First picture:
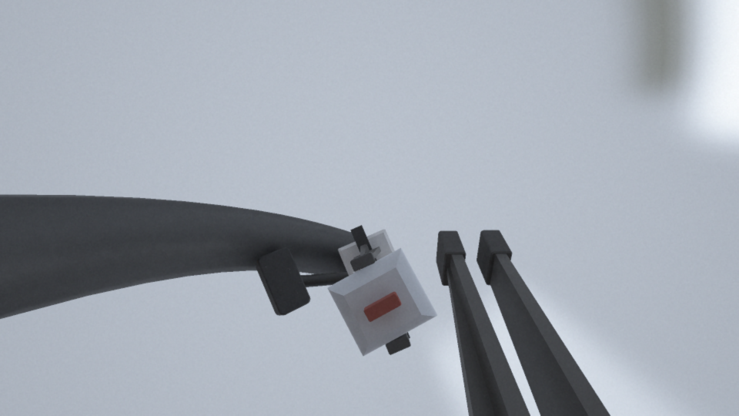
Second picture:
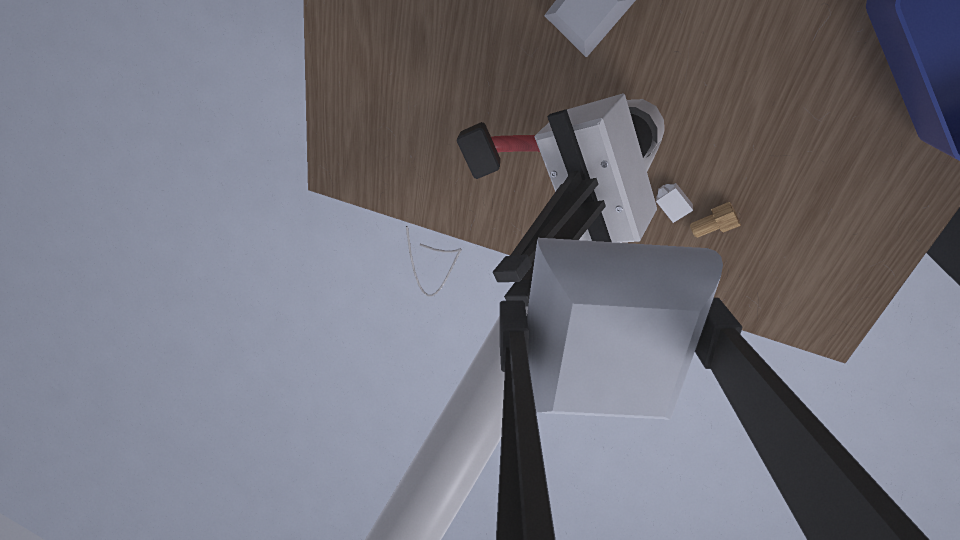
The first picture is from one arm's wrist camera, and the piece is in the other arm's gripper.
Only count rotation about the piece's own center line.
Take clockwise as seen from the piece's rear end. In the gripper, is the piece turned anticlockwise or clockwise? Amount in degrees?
5.0° clockwise
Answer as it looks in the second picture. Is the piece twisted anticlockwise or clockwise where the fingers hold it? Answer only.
clockwise
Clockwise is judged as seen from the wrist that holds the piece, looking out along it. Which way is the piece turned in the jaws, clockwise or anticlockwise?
clockwise
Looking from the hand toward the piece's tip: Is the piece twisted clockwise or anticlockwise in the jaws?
clockwise
